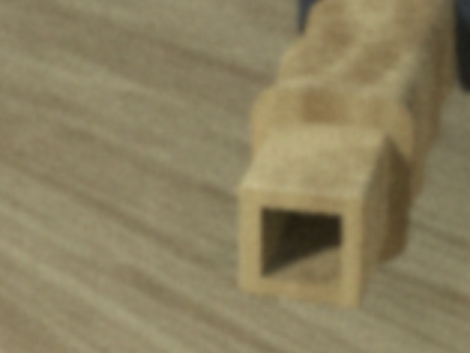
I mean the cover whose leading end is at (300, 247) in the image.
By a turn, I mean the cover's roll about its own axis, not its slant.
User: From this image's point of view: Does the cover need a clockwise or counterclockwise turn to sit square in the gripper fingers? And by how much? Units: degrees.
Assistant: 6.5 deg counterclockwise
